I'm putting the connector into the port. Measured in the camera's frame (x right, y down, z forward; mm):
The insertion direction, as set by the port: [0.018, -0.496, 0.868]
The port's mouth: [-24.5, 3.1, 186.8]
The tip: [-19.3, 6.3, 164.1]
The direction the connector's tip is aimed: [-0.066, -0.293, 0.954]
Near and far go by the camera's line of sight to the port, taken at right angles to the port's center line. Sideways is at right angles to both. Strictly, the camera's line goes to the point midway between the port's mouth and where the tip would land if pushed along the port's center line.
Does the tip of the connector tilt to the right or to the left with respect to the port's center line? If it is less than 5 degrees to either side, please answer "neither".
neither
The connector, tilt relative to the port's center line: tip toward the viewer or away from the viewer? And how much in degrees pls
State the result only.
away, 13 degrees
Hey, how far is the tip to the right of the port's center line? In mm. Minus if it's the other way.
3.2
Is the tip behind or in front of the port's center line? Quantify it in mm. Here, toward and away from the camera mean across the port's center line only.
in front, 9.7 mm
